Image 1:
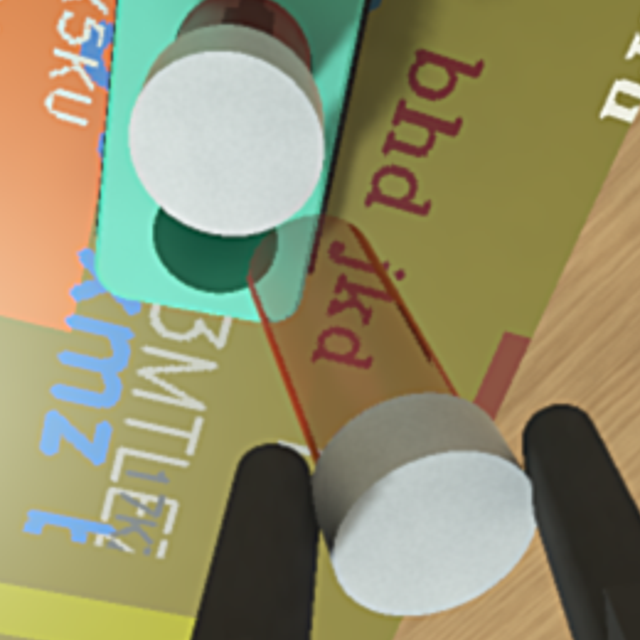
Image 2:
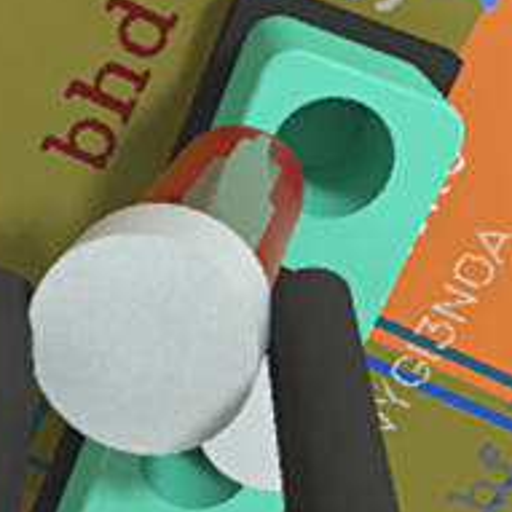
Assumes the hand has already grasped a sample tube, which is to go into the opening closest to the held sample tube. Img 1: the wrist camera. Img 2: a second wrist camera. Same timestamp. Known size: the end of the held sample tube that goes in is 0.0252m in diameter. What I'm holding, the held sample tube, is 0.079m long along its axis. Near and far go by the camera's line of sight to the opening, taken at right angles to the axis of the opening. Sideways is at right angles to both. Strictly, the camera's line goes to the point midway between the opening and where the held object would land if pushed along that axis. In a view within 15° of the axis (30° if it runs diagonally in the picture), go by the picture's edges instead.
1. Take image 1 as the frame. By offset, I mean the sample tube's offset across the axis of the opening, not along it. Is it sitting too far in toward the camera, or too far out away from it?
Too far in toward the camera
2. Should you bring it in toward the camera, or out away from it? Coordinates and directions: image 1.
Out away from it
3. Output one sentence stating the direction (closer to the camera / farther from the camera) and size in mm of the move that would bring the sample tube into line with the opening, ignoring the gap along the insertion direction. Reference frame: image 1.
Move it 5 mm farther from the camera.
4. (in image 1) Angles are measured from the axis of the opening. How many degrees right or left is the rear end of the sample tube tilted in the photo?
13.3° right.
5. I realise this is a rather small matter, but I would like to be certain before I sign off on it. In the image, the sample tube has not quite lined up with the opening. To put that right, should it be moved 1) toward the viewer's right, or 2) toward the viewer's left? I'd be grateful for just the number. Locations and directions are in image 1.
2
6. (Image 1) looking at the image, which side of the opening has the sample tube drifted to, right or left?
right
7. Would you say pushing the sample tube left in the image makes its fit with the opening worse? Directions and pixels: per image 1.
No
